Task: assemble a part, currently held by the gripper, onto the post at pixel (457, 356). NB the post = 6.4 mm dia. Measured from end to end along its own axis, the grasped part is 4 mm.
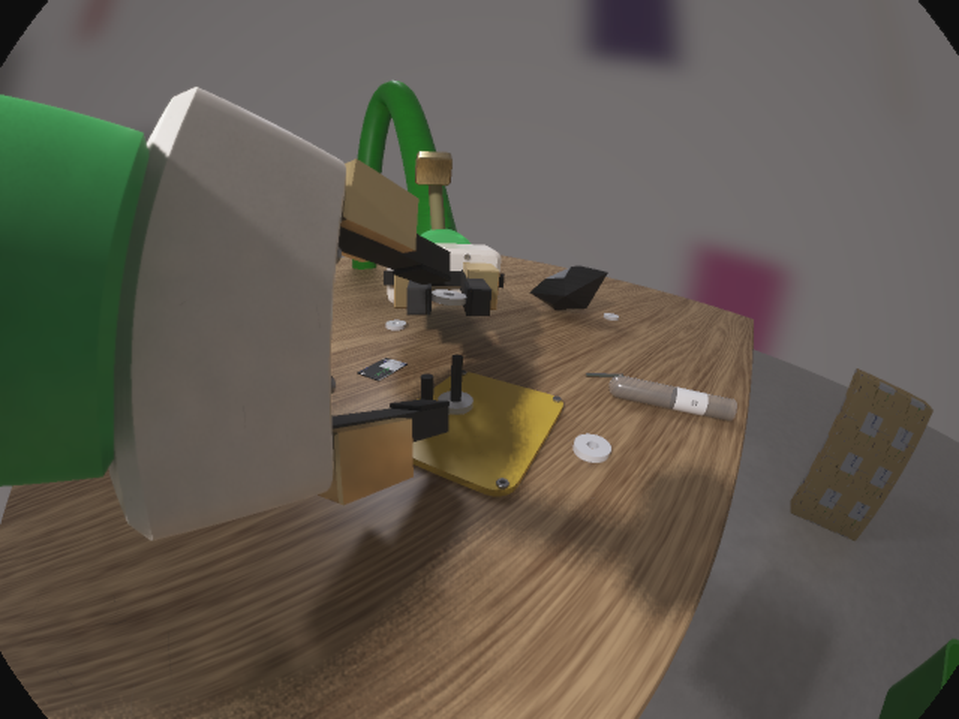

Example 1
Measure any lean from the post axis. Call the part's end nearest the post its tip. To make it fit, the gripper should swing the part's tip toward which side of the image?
Right
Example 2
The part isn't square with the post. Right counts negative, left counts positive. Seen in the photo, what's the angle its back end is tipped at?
-5.4°
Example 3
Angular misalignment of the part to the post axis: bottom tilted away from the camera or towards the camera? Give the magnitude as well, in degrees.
0.0 deg
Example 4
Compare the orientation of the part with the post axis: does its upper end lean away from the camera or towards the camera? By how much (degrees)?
0.0 deg
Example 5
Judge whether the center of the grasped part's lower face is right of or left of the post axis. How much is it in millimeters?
6.6 mm left
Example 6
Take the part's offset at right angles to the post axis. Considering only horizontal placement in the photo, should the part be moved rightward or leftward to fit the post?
It should be moved rightward.
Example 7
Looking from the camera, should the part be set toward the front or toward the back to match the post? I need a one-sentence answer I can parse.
It should be set toward the front.
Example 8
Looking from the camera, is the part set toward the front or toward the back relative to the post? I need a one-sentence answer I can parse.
It is set toward the back.
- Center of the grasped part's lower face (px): [448, 301]
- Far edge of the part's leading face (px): [448, 297]
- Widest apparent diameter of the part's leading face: 35 px
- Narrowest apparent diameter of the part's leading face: 9 px
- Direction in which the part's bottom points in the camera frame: [-0.16, 0.91, 0.39]
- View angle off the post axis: 66.8 deg
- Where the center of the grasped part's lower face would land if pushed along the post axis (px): [446, 342]
